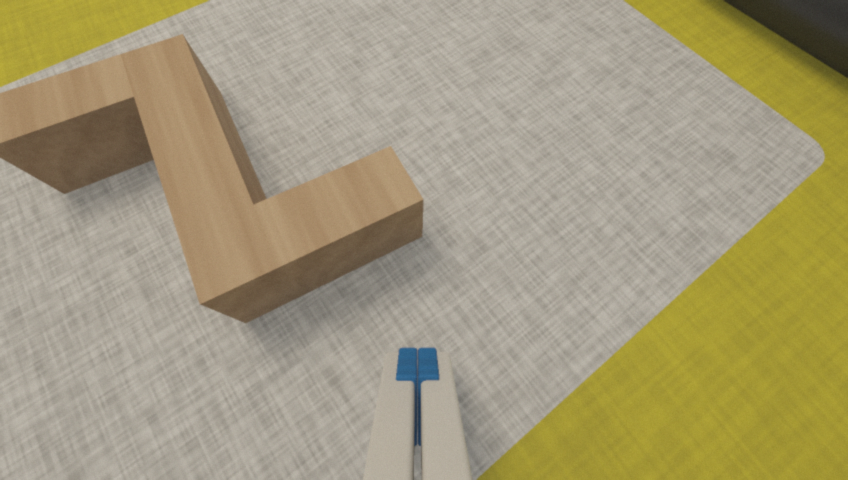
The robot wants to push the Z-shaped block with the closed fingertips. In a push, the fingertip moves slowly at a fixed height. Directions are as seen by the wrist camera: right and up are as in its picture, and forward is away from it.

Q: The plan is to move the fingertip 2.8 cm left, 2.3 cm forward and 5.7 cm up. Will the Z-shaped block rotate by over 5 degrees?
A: Yes.
